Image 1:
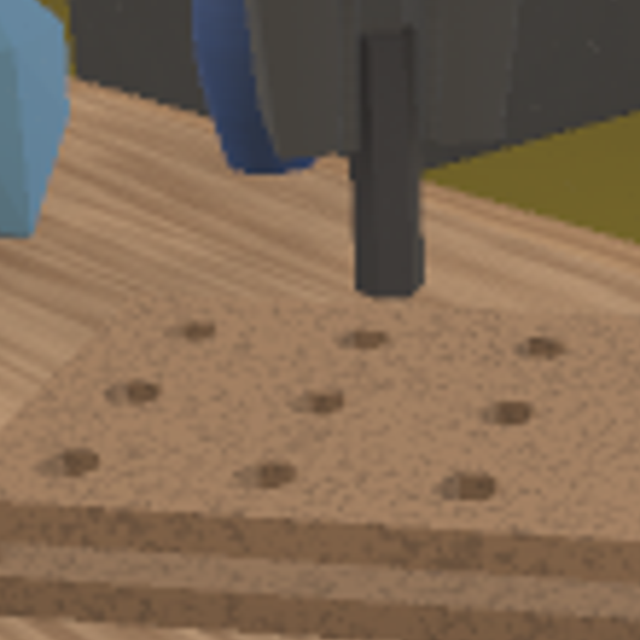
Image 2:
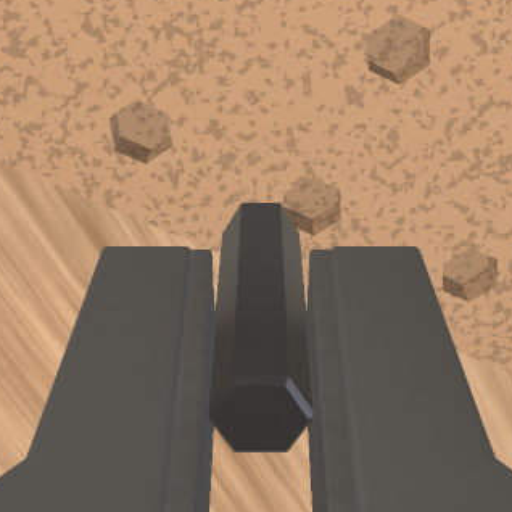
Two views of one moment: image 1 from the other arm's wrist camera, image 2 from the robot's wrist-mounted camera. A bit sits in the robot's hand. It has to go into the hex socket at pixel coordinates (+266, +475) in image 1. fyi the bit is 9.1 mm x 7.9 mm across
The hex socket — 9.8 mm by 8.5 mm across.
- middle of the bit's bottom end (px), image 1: [390, 291]
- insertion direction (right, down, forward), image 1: [0.02, 0.91, 0.42]
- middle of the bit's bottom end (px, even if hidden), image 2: [260, 231]
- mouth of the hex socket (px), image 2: [141, 132]
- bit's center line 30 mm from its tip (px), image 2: [260, 386]
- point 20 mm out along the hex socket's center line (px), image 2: [120, 188]
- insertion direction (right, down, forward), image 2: [0.00, -0.45, 0.89]
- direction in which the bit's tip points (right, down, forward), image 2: [0.00, -0.45, 0.89]
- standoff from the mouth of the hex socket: 25 mm
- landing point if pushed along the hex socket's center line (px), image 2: [260, 153]
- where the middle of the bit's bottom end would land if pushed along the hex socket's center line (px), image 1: [398, 469]
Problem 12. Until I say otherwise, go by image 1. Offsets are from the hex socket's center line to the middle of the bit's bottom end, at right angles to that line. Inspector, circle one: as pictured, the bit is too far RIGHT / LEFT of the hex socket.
Right
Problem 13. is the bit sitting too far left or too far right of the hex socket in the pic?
too far right
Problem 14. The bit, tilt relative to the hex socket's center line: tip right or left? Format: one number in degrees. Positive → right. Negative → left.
0
